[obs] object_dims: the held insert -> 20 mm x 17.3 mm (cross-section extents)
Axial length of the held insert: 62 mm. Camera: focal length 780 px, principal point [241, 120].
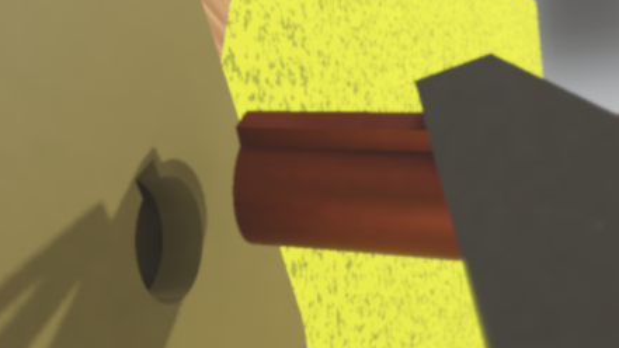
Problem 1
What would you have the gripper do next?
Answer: Tilt the held insert's tail end 5° toward the top of the picture and 3° to the near side, pivoting on its tip. Roll it 3° clockwise, as seen from its tail end. Shift the held insert 7.4 mm toward the bottom of the picture and 6.7 mm to the near side. Then push it straight in.
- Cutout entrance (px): [171, 239]
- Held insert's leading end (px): [256, 184]
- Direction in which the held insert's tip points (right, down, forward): [-0.92, -0.01, 0.40]
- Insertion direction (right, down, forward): [-0.89, 0.08, 0.44]
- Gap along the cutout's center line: 10.7 mm
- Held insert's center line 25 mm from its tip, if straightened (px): [427, 176]
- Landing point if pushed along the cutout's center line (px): [193, 188]
